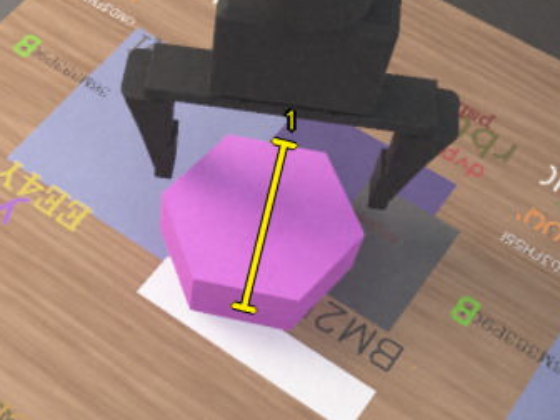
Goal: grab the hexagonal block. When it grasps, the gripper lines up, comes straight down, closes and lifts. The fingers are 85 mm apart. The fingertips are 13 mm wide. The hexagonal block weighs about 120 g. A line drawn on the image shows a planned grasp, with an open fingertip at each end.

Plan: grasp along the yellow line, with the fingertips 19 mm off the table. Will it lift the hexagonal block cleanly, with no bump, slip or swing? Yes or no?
Yes
